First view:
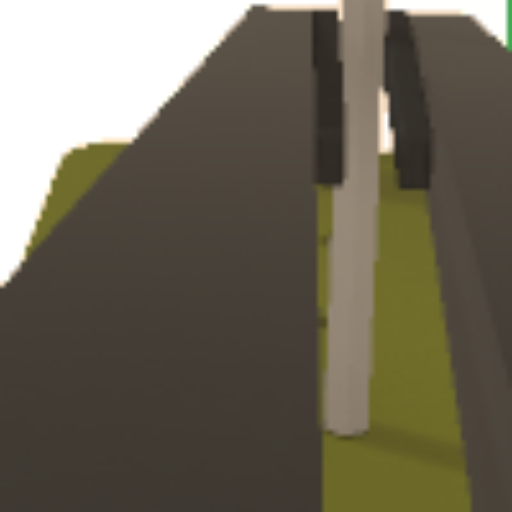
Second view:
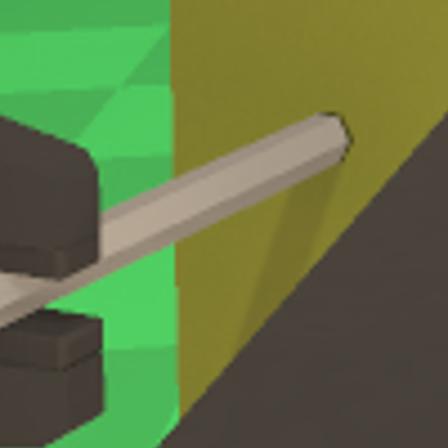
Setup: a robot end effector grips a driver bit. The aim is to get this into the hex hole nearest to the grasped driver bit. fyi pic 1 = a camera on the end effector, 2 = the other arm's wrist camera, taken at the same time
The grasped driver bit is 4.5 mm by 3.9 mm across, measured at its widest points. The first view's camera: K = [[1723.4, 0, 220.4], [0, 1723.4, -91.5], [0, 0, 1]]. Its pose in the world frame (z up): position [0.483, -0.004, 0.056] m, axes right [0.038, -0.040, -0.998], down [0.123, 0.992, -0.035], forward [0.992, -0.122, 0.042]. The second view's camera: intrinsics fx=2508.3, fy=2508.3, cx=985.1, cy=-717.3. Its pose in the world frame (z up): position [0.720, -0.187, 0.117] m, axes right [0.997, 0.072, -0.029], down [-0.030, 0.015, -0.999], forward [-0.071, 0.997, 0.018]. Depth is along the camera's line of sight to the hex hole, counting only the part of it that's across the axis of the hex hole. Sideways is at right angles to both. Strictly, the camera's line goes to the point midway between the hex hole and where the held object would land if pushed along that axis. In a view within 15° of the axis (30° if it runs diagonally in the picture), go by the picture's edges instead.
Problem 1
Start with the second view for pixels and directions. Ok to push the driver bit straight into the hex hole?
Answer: Yes. It's lined up and straight, so guide it straight in.
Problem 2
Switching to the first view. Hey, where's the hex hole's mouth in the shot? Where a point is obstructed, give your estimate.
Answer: (345, 426)
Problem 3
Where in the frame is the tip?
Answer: (345, 425)
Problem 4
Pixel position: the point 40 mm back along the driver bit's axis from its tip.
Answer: (363, 6)
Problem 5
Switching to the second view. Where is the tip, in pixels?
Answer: (329, 137)
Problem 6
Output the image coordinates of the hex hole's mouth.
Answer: (330, 137)
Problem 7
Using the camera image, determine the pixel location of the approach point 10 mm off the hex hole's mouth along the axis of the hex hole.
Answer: (252, 174)
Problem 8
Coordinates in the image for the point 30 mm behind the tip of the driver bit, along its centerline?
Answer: (69, 259)
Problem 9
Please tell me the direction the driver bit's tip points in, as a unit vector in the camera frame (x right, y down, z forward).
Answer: [0.41, 0.01, 0.91]
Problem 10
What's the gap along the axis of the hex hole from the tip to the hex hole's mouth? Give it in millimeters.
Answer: 0 mm
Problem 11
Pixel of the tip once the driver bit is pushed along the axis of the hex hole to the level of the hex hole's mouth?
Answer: (330, 137)
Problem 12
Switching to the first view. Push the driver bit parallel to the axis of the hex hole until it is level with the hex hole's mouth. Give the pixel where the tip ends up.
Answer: (345, 427)
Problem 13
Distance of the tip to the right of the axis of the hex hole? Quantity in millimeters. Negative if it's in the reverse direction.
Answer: 0
